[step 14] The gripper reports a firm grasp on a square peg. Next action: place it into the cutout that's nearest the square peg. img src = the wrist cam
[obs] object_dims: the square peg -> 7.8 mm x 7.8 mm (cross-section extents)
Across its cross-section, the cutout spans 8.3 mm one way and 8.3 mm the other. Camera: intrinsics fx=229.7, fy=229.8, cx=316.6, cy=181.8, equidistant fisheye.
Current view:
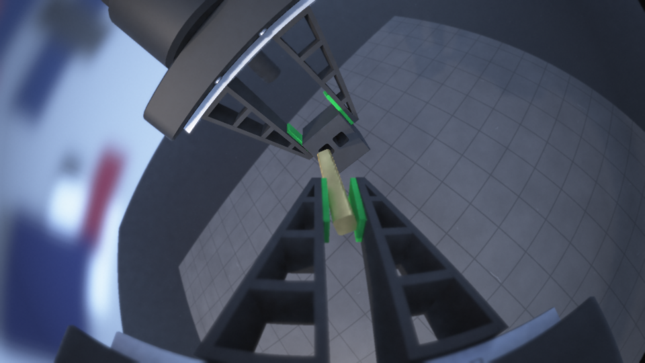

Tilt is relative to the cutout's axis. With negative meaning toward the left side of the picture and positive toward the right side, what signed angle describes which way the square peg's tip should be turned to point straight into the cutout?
+3°
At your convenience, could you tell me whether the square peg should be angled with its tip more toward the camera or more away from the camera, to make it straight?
Toward
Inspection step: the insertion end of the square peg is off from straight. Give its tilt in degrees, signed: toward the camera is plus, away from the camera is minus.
-2°
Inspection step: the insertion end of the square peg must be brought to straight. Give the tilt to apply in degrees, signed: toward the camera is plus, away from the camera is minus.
2°
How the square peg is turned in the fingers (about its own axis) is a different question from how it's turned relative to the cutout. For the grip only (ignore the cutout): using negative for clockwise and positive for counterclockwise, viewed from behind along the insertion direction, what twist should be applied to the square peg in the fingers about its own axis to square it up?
-22°
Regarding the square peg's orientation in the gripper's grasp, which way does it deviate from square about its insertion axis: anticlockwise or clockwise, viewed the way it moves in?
Anticlockwise
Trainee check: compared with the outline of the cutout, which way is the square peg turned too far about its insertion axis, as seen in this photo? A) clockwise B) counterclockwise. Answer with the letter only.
A
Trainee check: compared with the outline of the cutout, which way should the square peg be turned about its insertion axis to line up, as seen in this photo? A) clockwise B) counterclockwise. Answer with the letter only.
B
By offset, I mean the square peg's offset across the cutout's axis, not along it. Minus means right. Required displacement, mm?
-1 mm
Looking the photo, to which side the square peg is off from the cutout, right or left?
Left
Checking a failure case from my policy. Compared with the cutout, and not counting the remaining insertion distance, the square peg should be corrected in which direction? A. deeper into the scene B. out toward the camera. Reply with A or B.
A
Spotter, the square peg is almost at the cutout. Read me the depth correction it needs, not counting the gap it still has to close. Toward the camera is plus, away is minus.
-3 mm
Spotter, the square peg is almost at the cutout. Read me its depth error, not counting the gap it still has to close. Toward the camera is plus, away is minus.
+3 mm
